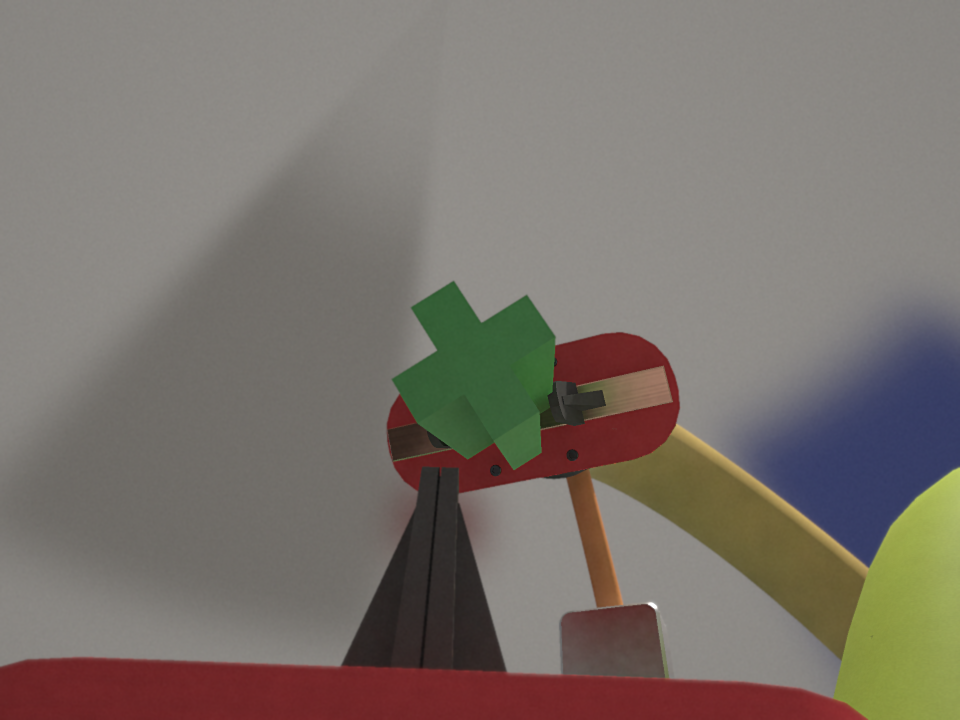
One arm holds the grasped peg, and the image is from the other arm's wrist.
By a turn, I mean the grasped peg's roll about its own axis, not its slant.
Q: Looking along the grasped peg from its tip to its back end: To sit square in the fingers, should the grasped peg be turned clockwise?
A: yes
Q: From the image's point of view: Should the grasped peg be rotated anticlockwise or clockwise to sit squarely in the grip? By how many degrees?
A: clockwise, 21.7°
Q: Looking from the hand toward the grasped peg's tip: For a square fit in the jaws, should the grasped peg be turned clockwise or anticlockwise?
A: anticlockwise
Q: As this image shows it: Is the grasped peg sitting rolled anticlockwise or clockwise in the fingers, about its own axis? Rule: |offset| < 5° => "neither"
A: anticlockwise
